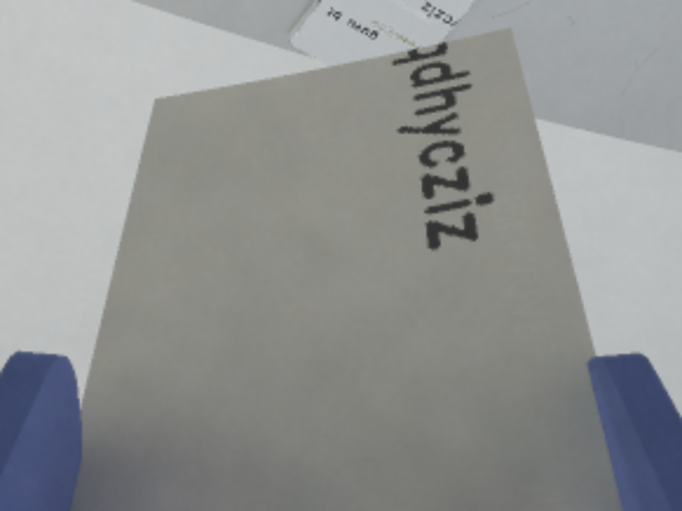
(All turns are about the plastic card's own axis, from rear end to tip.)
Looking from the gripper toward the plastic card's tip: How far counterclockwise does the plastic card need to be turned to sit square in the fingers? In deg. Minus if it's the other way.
-13.9
